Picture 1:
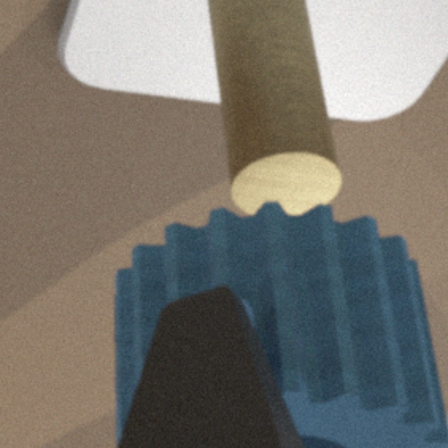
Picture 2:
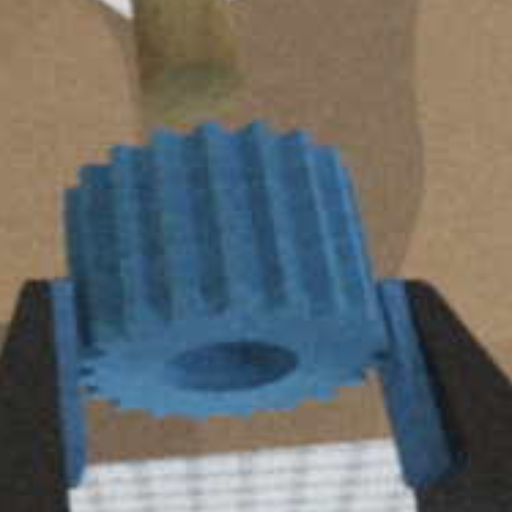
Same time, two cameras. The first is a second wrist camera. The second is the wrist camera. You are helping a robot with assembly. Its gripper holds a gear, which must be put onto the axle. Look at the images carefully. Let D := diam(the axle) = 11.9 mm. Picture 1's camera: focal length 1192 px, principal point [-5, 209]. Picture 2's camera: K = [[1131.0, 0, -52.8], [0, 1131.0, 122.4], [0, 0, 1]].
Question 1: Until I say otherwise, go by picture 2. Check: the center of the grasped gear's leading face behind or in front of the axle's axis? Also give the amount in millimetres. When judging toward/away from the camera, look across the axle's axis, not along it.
4 mm behind
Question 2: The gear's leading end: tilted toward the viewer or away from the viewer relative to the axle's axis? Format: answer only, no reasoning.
toward
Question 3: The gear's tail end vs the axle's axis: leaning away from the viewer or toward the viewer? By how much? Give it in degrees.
2° away
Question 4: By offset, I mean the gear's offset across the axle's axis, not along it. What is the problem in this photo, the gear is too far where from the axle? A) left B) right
A
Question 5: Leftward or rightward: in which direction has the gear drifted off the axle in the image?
Leftward
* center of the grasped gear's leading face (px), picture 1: [262, 287]
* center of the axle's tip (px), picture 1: [285, 186]
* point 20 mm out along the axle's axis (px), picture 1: [311, 345]
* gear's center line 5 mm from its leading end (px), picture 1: [266, 328]
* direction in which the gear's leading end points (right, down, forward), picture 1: [0.04, -0.82, 0.57]
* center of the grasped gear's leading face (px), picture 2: [202, 197]
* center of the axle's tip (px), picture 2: [193, 93]
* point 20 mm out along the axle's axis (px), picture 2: [218, 244]
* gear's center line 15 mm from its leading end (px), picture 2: [221, 321]
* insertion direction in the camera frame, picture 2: [0.00, -0.81, 0.58]
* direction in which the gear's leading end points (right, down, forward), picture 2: [0.00, -0.83, 0.56]
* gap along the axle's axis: 12 mm
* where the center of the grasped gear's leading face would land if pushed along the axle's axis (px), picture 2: [189, 114]
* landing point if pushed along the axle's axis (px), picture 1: [250, 199]
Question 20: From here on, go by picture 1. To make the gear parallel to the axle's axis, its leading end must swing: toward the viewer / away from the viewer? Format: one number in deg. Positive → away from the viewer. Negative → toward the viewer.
1
